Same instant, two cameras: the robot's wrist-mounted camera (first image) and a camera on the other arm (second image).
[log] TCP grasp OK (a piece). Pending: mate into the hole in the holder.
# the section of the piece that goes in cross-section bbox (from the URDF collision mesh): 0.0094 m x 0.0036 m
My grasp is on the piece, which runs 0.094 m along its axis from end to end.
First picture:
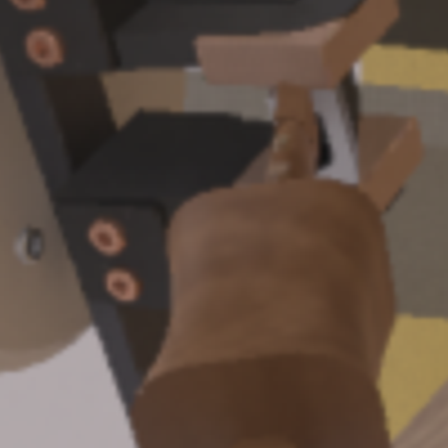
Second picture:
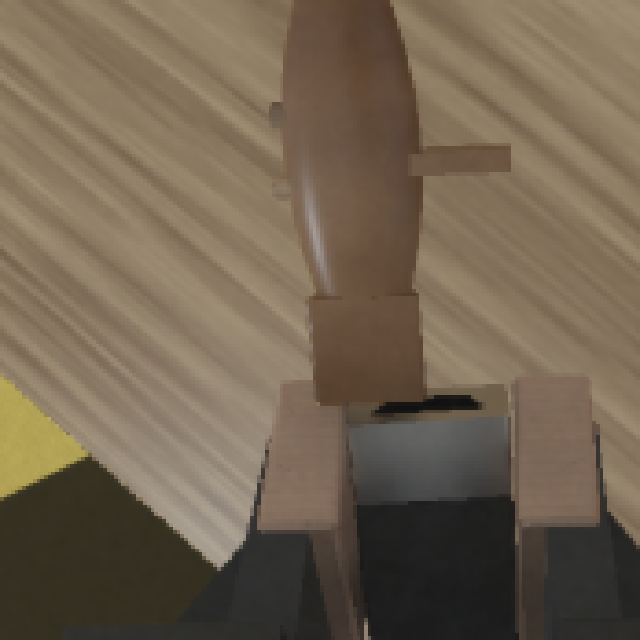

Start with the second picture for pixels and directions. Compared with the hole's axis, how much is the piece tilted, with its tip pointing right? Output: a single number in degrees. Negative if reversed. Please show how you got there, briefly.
Tip at (373, 396)
30 mm back along its center line: (343, 46)
If it were straight, that would be at (343, 46)
The difference has a component of 0.0 px left
At about 12.84 px/mm, that's 0.0 / 12.84 = 0.0 mm
Its tail end leans asin(0.0 / 30) = 0° that way
=> 0

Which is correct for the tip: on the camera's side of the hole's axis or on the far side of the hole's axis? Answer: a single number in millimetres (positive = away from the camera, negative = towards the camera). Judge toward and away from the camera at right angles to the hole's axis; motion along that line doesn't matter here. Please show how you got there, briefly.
The second picture: tip at (373, 396), hole at (427, 403)
The first picture: tip at (299, 113), hole at (313, 141)
Let g be the gap along the axis, d the offset away from the second picture's camera, and s the offset to the right in the second picture
s ≈ -4.6 mm
In the second picture it looks 1.0 mm out along the axis: 0.94 g + 0.35 d + 0.01 s = 1.0
In the first picture it looks -1.9 mm across the axis (right is positive): 0.94 d + 0.35 s = -1.9
Solving: g = 1.2 mm, d = -0.3 mm
=> -0.3

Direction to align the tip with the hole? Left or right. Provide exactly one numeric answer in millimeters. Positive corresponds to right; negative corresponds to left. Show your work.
Tip at (373, 396), hole at (427, 403)
Gap along the axis ≈ 1.2 mm
Pushed straight in, it lands at (374, 409)
Its miss has a component of 53.7 px left
Scale that way ≈ 11.67 px/mm
Offset = 53.7 / 11.67 = 4.6 mm
=> 4.6

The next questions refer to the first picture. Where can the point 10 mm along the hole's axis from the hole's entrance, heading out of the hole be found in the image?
(310, 181)

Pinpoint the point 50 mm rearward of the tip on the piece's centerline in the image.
(276, 358)

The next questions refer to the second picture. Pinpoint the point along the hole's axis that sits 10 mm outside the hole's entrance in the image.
(419, 293)

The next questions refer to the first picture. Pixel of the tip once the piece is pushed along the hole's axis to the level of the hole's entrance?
(299, 108)
